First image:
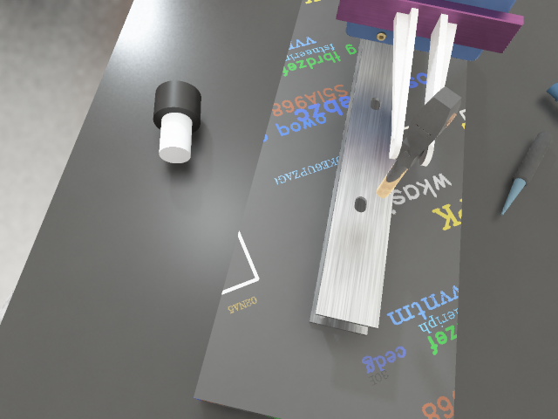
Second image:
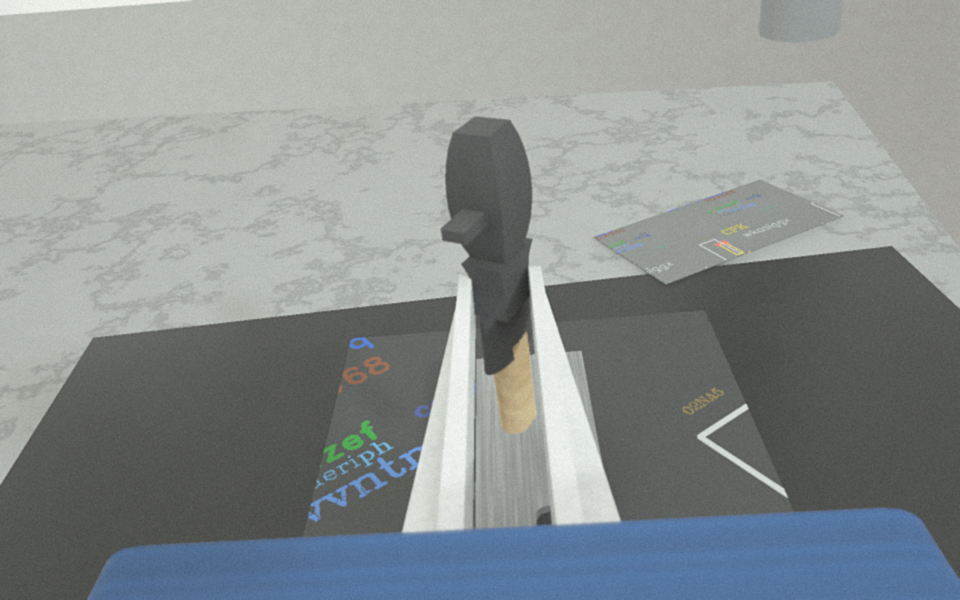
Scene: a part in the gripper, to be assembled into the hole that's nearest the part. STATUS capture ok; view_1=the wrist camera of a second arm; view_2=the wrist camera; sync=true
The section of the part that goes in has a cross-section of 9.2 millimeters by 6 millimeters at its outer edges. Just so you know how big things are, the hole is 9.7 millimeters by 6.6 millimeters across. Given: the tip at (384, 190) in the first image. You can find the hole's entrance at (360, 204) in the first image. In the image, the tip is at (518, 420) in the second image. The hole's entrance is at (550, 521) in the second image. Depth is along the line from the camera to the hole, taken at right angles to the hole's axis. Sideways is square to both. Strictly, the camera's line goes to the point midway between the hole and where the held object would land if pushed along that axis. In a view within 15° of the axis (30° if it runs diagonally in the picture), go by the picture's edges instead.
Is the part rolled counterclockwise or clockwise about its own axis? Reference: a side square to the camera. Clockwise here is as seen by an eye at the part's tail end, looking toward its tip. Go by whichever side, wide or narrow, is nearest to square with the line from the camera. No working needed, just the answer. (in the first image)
clockwise

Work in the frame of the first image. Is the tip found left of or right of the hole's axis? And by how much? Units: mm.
6.4 mm right

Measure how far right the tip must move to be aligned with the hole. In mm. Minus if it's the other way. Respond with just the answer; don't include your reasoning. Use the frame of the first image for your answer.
-6.4

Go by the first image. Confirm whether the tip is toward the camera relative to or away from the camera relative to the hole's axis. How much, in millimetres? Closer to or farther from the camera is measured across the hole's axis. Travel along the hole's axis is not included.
2.5 mm toward

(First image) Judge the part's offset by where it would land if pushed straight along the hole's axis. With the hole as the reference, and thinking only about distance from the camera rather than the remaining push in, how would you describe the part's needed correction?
Further from the camera

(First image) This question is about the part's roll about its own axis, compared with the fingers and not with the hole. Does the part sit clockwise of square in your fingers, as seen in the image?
Yes

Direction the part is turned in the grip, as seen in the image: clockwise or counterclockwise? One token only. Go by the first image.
clockwise

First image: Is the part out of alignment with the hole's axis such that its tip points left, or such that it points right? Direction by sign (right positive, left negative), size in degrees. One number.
-1

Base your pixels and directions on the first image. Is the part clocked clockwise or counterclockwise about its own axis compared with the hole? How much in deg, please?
30° clockwise

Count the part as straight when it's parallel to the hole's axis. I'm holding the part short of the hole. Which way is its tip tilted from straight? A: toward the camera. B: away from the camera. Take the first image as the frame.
A

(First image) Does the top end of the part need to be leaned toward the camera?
Yes
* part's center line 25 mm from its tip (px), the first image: (403, 162)
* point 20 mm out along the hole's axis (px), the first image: (371, 186)
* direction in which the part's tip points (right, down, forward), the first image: [-0.11, 0.43, 0.90]
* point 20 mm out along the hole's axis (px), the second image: (545, 455)
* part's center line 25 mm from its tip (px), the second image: (506, 326)
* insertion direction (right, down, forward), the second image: [0.10, 0.85, 0.52]
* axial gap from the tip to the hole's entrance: 26.5 mm
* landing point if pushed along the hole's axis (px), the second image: (526, 507)
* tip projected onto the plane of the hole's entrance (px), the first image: (368, 213)
